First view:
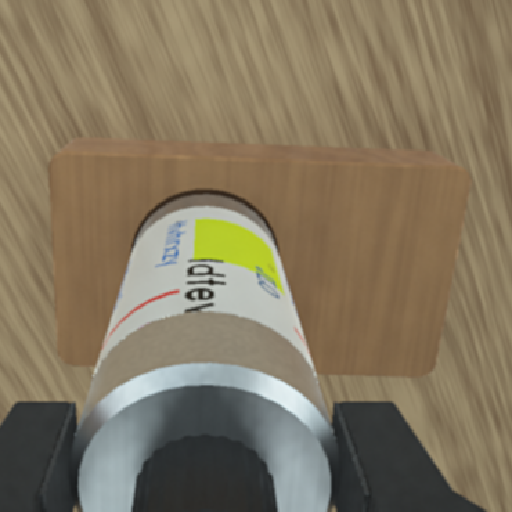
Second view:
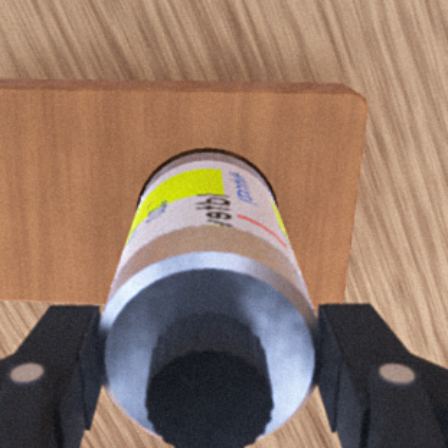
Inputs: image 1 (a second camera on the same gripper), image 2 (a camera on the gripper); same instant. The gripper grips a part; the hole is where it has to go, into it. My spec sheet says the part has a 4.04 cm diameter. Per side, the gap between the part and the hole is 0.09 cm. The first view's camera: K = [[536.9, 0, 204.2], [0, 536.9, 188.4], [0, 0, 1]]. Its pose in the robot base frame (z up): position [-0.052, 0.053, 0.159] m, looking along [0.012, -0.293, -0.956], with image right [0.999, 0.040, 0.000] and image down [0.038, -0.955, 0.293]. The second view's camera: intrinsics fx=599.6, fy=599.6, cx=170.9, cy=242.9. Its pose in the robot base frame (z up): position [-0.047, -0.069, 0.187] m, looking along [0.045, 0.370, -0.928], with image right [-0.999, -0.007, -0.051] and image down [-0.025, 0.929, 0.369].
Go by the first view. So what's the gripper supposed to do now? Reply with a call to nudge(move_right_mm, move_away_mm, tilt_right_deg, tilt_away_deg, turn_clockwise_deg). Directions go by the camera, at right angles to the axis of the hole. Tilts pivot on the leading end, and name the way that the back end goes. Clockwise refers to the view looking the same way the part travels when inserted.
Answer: nudge(0.0, 0.0, 0, 0, 0)
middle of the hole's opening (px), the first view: [204, 259]
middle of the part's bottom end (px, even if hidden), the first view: [204, 260]
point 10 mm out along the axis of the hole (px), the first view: [204, 275]
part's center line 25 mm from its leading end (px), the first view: [204, 304]
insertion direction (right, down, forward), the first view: [0.00, -0.29, 0.96]
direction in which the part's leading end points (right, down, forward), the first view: [0.00, -0.30, 0.95]
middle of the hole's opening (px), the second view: [206, 218]
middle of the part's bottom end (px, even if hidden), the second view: [206, 218]
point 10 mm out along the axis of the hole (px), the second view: [206, 229]
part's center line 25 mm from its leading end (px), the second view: [207, 249]
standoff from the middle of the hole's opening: 0 mm
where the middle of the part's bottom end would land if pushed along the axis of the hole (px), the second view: [206, 218]
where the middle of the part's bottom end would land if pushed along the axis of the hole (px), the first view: [204, 259]
